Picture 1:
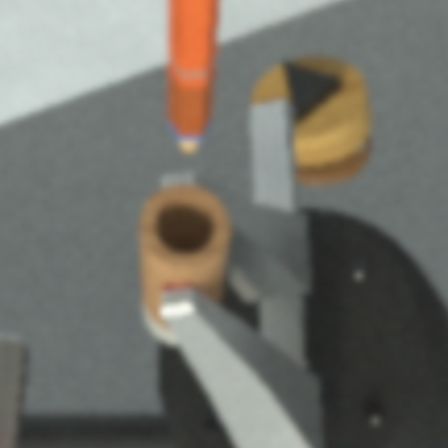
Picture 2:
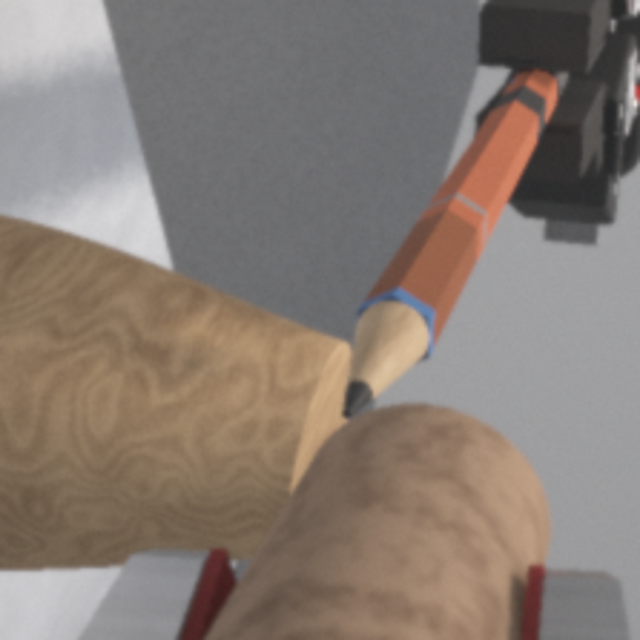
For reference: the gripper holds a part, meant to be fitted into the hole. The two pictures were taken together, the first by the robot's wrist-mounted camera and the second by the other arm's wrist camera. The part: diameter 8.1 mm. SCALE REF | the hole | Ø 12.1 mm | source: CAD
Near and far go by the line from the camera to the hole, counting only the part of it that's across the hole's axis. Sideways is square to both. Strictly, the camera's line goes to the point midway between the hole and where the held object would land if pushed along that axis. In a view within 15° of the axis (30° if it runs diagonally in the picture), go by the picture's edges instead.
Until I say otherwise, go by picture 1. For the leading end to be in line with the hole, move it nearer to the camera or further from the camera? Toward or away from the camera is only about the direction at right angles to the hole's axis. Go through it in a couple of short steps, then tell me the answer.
Picture 1: leading end at [188, 153], hole at [184, 225]
Picture 2: leading end at [346, 414], hole at [426, 515]
Let g be the gap along the axis, d the offset away from picture 1's camera, and s the offset to the right in picture 1
s ≈ 0.1 mm
In picture 1 it looks 13.8 mm out along the axis: 0.34 g + 0.94 d = 13.8
In picture 2 it looks 4.9 mm out along the axis: 0.61 g - 0.3 d - 0.74 s = 4.9
Solving: g = 13.1 mm, d = 10.0 mm
=> nearer

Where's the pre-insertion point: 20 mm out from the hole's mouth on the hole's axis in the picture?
[186, 188]

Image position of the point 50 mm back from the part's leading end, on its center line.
[193, 30]

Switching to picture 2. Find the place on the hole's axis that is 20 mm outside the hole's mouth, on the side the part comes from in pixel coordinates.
[481, 375]

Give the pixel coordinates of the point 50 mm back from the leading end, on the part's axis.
[470, 200]

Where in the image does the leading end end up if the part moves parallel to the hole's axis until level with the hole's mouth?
[291, 509]

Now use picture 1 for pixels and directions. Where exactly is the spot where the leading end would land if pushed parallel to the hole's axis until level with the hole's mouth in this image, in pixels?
[187, 178]
